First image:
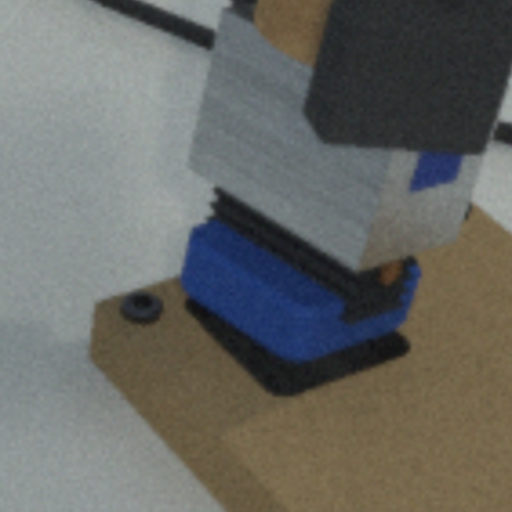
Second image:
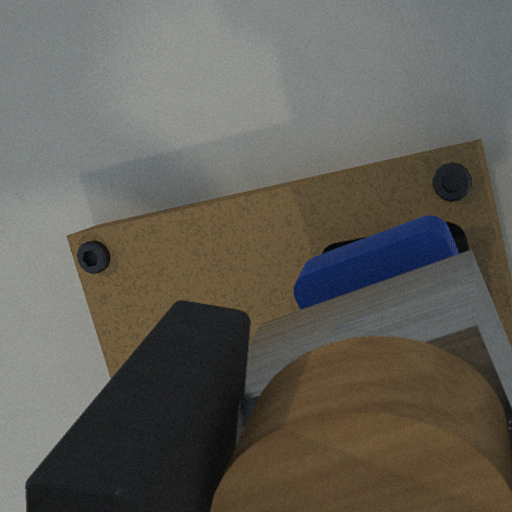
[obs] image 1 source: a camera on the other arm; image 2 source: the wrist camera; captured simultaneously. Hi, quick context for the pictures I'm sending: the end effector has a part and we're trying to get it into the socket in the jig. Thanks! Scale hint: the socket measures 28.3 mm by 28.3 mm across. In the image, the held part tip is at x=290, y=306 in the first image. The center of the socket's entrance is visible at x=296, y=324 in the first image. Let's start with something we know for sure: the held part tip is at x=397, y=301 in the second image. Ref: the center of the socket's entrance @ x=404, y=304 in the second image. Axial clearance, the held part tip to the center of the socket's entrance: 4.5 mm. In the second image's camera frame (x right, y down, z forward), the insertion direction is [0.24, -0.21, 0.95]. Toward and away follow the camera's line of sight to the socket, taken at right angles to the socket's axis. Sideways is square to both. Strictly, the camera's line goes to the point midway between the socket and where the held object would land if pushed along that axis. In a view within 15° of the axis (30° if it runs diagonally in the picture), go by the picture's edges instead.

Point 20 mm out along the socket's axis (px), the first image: x=320, y=221
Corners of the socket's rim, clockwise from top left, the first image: x=175, y=299, x=314, y=254, x=420, y=350, x=276, y=402
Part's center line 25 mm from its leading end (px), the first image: x=331, y=159
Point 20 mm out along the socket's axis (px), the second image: x=382, y=342
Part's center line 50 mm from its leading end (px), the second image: x=368, y=481
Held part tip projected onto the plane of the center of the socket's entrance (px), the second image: x=402, y=294
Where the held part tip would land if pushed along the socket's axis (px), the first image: x=285, y=328
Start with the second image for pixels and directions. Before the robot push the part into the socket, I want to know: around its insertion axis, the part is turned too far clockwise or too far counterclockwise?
Too far counterclockwise
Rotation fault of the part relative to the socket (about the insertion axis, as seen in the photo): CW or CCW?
CCW
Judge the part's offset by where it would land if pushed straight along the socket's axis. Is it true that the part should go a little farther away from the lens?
Yes
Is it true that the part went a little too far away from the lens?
No
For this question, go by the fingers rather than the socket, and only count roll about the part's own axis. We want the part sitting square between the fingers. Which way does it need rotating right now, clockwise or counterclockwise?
It needs rotating clockwise, by 31°.
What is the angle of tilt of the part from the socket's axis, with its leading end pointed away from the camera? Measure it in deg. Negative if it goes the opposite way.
-3
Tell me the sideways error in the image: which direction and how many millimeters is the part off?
Left, 1.4 mm
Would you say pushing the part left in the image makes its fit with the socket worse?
Yes
